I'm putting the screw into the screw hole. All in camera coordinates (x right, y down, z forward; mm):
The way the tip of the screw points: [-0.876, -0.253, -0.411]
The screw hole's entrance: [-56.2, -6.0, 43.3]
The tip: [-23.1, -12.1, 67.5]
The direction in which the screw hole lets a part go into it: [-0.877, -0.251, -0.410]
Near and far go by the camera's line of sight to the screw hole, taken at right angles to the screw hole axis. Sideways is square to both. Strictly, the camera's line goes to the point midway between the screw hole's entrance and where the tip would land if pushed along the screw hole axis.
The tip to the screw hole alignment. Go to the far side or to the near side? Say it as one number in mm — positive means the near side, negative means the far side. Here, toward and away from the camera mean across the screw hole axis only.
9
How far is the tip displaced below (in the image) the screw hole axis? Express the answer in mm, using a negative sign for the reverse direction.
-15
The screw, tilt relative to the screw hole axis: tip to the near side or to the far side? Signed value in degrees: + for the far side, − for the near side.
-0.1
